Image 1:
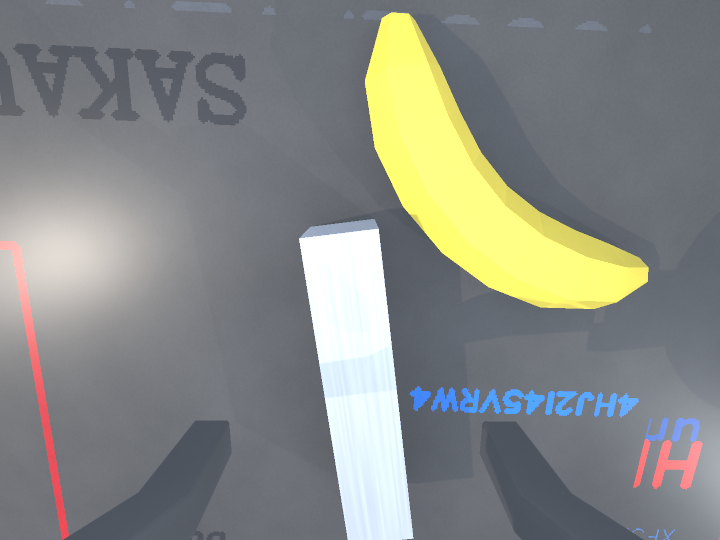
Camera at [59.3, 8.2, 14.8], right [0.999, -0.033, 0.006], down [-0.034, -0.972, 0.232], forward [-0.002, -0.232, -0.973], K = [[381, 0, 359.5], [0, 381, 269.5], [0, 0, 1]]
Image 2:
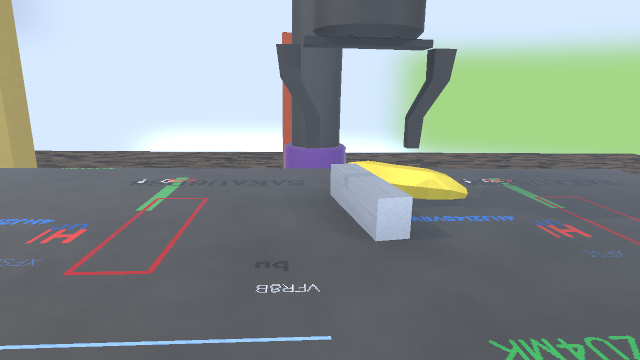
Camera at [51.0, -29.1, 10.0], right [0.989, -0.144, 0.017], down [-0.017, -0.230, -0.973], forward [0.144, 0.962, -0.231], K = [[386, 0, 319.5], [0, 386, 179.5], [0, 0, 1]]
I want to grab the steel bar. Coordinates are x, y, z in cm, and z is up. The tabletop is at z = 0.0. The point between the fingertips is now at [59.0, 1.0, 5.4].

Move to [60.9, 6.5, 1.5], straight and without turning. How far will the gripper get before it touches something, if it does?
About 4.9 cm

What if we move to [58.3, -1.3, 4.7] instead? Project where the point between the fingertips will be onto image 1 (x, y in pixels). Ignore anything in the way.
[336, 487]

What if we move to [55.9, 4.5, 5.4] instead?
[233, 328]
